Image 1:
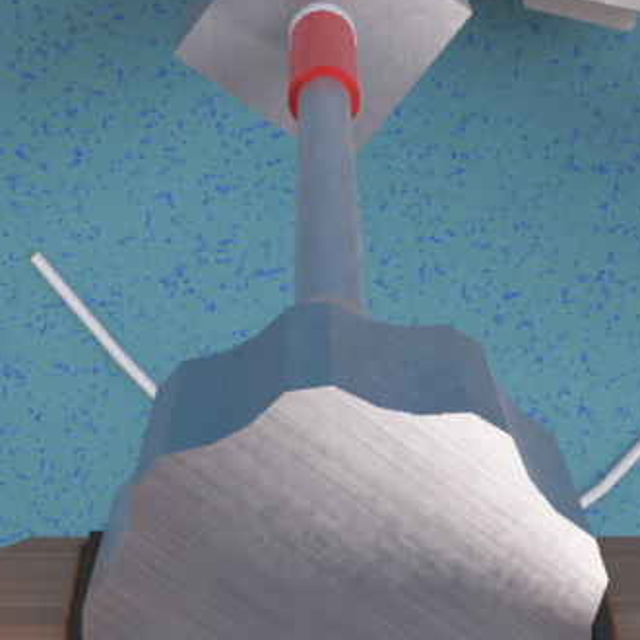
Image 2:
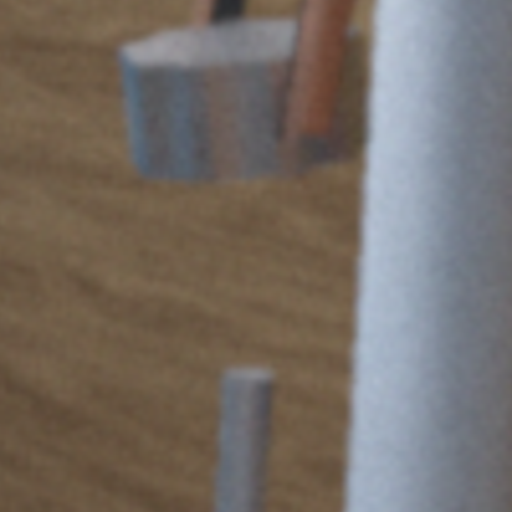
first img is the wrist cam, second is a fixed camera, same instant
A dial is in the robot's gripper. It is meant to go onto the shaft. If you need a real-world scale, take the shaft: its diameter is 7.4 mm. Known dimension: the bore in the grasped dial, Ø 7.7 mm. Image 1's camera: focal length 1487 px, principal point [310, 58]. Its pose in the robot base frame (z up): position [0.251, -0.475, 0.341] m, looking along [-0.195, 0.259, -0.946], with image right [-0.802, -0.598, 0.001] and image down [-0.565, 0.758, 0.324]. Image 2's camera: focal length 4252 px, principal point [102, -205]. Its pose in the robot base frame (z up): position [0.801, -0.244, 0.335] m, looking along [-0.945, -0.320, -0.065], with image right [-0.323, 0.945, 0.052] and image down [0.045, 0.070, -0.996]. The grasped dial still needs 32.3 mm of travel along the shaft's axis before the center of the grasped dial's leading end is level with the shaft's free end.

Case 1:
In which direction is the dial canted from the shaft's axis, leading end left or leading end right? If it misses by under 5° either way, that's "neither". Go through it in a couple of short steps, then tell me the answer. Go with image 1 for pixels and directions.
Leading end at [341, 516]
10 mm back along its center line: [344, 582]
If it were straight, that would be at [344, 602]
The difference has a component of 0.9 px right
At about 13.9 px/mm, that's 0.9 / 13.9 = 0.1 mm
Its rear end leans asin(0.1 / 10) = 1° that way, so its leading end points left
Final answer: neither
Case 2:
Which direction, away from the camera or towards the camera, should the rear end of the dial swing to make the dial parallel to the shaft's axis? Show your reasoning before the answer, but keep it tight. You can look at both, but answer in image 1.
If it were straight, the dial would be seen about 36° from end-on
It's seen about 27° from end-on
Its rear end leans 36 - 27 = 9° towards the camera, so its leading end points away from the camera
Final answer: Away
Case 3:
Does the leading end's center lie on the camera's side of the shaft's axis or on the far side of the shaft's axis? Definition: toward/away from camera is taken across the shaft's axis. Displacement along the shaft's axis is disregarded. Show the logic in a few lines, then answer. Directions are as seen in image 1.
Image 1: leading end at [341, 516], shaft at [330, 327]
Image 2: leading end at [251, 155], shaft at [249, 373]
Let g be the gap along the axis, d the offset away from image 1's camera, and s the offset to the right in image 1
s ≈ 0.5 mm
In image 1 it looks 14.6 mm out along the axis: 0.49 g + 0.87 d = 14.6
In image 2 it looks 31.7 mm out along the axis: 0.98 g + 0.07 d + 0.18 s = 31.7
Solving: g = 32.4 mm, d = -1.4 mm
Final answer: Camera's side
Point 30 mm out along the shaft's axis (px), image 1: [335, 513]
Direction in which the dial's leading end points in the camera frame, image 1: [0.00, -0.17, 0.99]
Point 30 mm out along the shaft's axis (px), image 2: [260, 172]
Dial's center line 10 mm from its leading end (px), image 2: [244, 89]
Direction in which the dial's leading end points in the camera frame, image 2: [0.10, 0.99, 0.11]
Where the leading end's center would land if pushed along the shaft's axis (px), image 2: [239, 373]
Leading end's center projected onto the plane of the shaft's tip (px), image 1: [334, 315]
